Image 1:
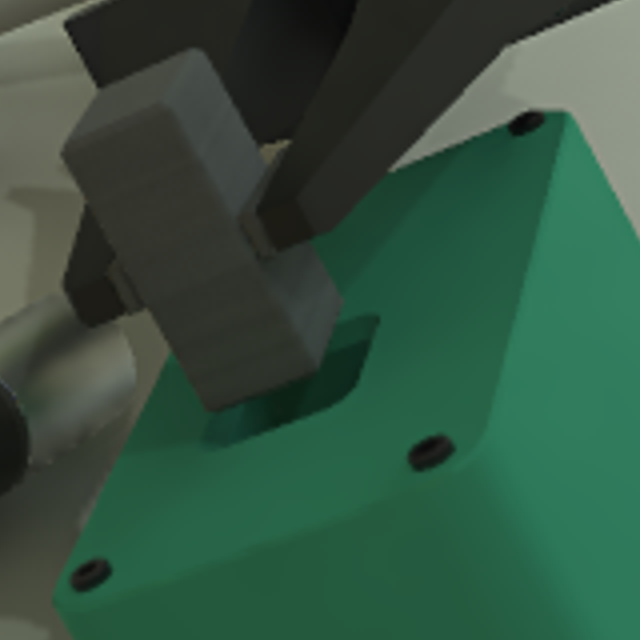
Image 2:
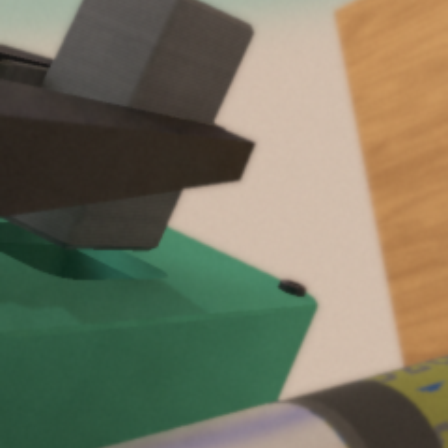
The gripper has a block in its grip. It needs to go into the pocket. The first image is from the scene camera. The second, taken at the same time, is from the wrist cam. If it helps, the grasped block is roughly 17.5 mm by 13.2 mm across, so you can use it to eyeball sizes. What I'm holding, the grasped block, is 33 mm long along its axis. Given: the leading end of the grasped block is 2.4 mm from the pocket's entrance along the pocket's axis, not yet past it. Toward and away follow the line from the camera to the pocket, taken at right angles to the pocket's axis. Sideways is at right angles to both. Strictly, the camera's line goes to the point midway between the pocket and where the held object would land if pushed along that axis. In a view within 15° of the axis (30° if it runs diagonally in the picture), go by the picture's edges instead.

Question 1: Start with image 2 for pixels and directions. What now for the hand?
It's lined up and straight, so slide it straight in.

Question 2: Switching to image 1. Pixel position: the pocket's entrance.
(289, 381)

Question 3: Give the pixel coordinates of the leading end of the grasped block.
(279, 362)

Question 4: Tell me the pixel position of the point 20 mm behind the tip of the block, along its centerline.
(187, 200)

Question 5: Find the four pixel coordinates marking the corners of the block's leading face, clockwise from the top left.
(245, 348), (340, 311), (315, 376), (216, 414)

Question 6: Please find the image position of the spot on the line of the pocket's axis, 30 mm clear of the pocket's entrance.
(152, 138)

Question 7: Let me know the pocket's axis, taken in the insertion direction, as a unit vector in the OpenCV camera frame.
[0.50, 0.85, 0.14]

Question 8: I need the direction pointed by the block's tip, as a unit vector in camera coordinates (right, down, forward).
[0.50, 0.85, 0.14]

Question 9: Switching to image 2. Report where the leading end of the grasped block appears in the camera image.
(73, 232)

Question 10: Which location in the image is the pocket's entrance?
(65, 250)

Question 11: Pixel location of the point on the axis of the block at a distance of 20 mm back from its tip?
(141, 85)

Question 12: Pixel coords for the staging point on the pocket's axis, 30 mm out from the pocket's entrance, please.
(167, 31)

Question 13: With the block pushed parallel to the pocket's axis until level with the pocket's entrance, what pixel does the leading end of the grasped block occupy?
(64, 250)

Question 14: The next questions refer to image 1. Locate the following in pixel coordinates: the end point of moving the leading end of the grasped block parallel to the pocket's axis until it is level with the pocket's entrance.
(290, 381)
